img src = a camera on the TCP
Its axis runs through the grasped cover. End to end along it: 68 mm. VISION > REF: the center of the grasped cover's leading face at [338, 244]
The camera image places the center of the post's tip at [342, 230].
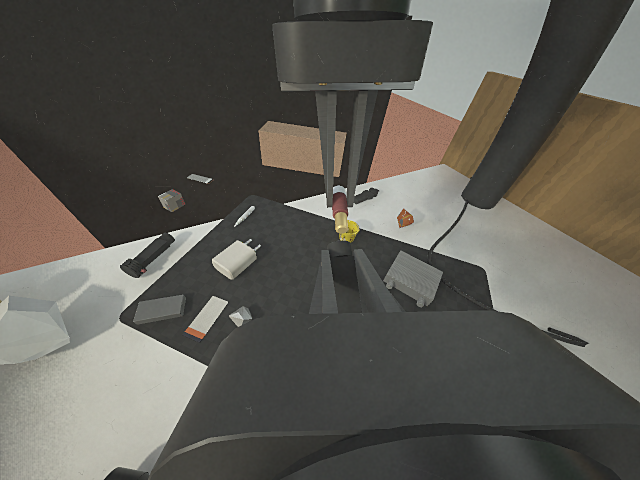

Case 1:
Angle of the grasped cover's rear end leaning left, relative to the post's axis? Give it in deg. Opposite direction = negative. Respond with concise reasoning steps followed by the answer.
Leading end at [338, 244]
30 mm back along its center line: [344, 285]
If it were straight, that would be at [341, 281]
The difference has a component of 2.2 px right
At about 1.48 px/mm, that's 2.2 / 1.48 = 1.5 mm
Its rear end leans asin(1.5 / 30) = 3° that way, so its leading end points left
=> -3
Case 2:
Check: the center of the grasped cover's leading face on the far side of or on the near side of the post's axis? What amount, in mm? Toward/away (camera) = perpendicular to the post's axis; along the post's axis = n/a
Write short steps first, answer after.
Leading end at [338, 244], post at [342, 230]
Gap along the axis ≈ 28.6 mm
Pushed straight on, it lands at [336, 216]
Its miss has a component of 14.2 px to the near side
Scale that way ≈ 0.77 px/mm
Offset = 14.2 / 0.77 = 18.4 mm
=> near side, 18.4 mm
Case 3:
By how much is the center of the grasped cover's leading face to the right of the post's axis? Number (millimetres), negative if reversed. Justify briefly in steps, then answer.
Leading end at [338, 244], post at [342, 230]
Gap along the axis ≈ 28.6 mm
Pushed straight on, it lands at [336, 216]
Its miss has a component of 4.6 px left
Scale that way ≈ 1.17 px/mm
Offset = 4.6 / 1.17 = 3.9 mm
=> -3.9
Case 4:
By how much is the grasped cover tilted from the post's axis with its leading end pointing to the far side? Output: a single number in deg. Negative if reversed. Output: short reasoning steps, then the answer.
If it were straight, the grasped cover would be seen about 54° from end-on
It's seen about 69° from end-on
Its rear end leans 69 - 54 = 15° to the far side, so its leading end points to the near side
=> -15
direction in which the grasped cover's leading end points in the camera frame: [-0.10, -0.92, 0.39]
